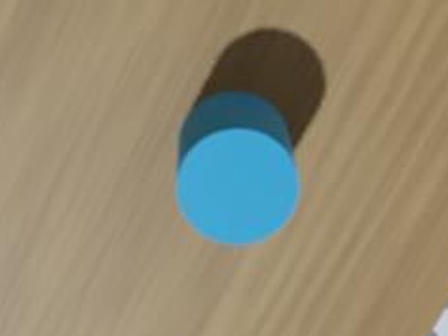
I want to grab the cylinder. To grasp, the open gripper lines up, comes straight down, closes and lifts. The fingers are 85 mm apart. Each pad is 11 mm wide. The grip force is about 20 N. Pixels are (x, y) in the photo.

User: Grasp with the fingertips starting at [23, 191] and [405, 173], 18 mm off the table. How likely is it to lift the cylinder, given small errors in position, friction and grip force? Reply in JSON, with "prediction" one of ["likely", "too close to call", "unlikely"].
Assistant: {"prediction": "likely"}
